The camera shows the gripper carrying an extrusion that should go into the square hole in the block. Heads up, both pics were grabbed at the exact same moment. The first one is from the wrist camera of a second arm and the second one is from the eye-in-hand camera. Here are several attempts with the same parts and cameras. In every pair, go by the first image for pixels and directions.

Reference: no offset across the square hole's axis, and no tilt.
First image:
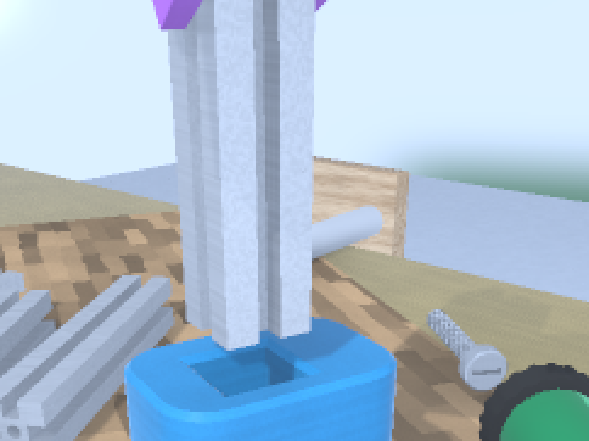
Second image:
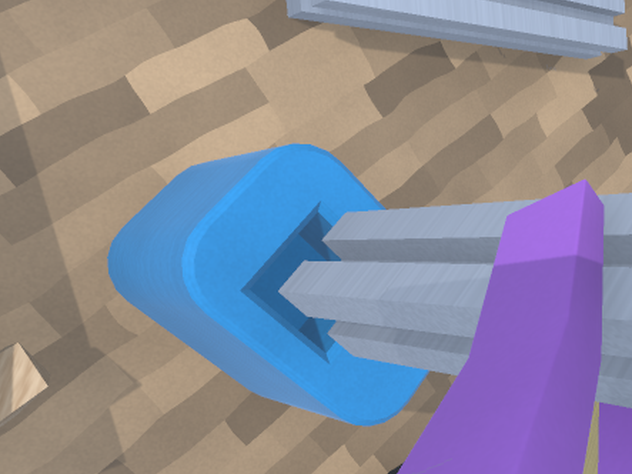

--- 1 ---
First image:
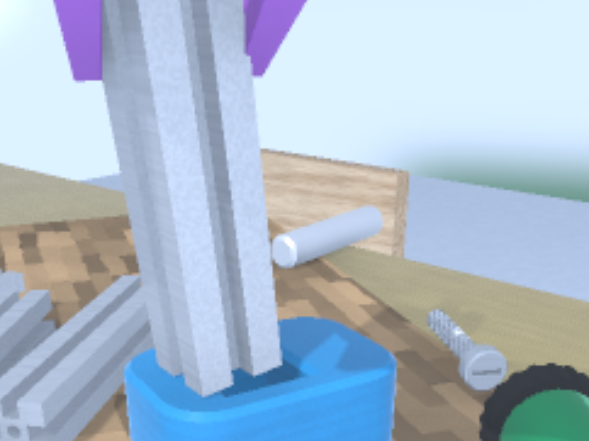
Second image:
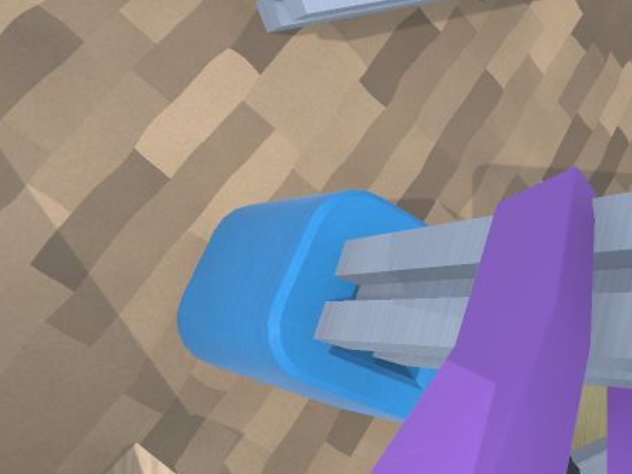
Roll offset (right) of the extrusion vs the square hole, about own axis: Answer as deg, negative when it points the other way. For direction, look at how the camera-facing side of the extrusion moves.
5

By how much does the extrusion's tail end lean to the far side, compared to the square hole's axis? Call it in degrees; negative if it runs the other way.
-3

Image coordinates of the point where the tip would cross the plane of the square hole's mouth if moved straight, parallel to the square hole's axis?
(219, 371)
